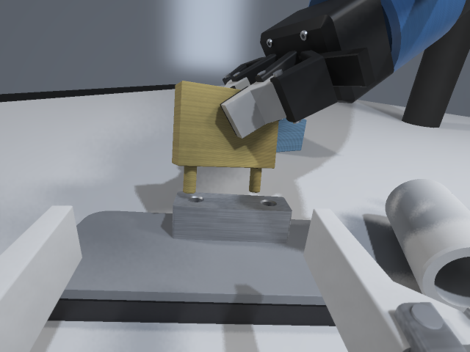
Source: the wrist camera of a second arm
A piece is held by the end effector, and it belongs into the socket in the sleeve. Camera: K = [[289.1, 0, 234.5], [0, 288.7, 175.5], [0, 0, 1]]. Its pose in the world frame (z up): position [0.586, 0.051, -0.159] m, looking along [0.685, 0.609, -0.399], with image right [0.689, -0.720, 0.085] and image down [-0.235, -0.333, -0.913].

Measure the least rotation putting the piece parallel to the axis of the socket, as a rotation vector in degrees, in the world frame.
[7, -6, 0]
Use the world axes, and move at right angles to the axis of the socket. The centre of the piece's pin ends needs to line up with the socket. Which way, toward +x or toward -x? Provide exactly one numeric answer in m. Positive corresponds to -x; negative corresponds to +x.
0.0014
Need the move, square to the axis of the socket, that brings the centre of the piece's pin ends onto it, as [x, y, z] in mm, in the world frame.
[-1.4, -8.8, 1.0]
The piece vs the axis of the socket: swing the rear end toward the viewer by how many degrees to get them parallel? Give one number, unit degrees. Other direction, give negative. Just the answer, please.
9
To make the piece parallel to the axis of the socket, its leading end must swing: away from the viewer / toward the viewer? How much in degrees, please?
9 degrees away
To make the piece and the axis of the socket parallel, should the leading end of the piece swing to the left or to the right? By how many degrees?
0 degrees
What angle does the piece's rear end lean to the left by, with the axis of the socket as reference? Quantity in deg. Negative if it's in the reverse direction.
0
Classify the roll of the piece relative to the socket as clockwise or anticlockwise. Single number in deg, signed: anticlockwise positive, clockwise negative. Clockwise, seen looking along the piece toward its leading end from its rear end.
21
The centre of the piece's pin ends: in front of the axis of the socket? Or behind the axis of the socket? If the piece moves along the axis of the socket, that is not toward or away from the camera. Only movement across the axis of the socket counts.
Behind
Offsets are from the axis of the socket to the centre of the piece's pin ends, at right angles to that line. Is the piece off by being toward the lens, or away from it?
Away from the lens, 7.1 mm.
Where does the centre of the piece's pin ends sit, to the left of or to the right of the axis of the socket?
Left
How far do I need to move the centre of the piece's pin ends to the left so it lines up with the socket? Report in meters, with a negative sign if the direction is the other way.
-0.0055
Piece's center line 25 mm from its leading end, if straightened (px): (226, 149)
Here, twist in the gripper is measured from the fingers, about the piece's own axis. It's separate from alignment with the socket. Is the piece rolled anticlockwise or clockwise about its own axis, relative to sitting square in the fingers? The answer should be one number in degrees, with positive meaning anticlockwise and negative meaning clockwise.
0
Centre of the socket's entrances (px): (232, 201)
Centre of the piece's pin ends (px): (223, 192)
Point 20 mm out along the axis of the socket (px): (235, 166)
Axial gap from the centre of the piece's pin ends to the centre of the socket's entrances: 0.0023 m
